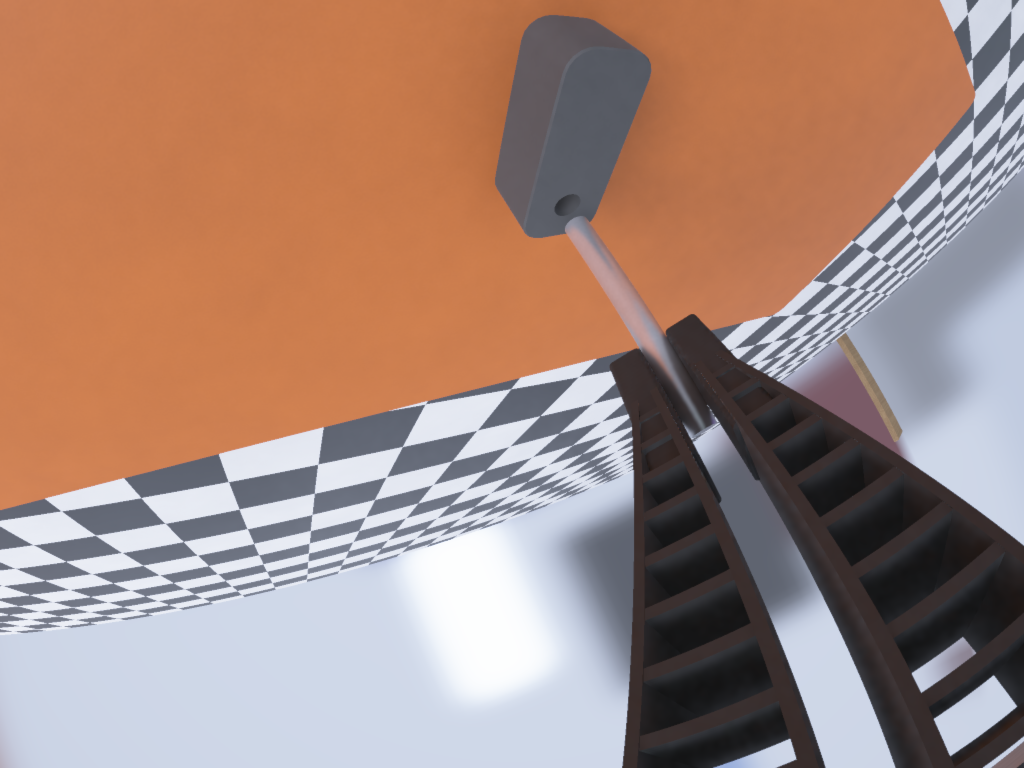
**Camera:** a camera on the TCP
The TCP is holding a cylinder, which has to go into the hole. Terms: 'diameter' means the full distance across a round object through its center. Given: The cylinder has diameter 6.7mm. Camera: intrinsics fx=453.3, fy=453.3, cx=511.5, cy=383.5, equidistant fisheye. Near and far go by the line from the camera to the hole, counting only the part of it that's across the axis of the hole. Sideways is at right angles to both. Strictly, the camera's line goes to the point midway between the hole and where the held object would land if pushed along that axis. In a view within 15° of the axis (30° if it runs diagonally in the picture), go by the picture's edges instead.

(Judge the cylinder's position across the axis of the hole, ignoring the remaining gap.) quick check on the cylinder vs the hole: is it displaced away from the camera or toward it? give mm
away from the camera, 3.3 mm
